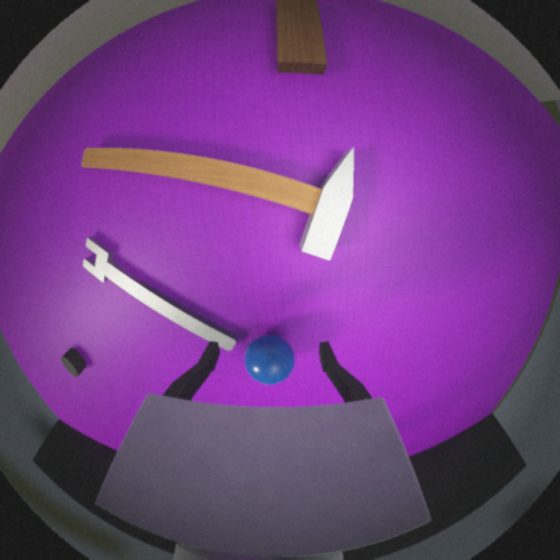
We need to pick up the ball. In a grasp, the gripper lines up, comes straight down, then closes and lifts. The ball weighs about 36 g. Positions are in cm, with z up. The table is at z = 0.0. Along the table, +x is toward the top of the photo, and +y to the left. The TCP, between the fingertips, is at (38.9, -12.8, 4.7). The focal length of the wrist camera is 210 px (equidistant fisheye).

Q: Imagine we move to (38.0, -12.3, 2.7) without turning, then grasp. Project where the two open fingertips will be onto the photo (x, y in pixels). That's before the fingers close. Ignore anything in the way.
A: (220, 340) and (307, 340)

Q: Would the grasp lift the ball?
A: No.

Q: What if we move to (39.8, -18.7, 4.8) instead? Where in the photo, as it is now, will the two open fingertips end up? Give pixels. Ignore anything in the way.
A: (294, 340) and (388, 334)
